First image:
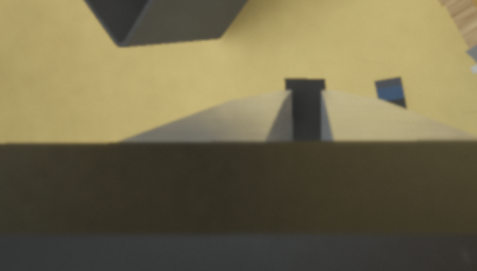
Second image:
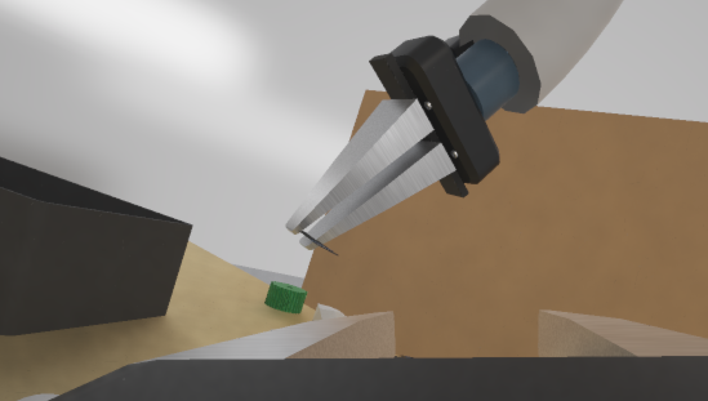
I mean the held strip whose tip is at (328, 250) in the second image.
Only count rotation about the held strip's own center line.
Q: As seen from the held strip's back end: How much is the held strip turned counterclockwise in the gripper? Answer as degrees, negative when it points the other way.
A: -20.2
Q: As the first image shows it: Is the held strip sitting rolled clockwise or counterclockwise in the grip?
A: Clockwise
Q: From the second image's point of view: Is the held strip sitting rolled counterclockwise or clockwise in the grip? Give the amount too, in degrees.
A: 20.2° counterclockwise
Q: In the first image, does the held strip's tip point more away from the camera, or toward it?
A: Away
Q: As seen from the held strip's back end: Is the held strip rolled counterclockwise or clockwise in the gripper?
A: Clockwise
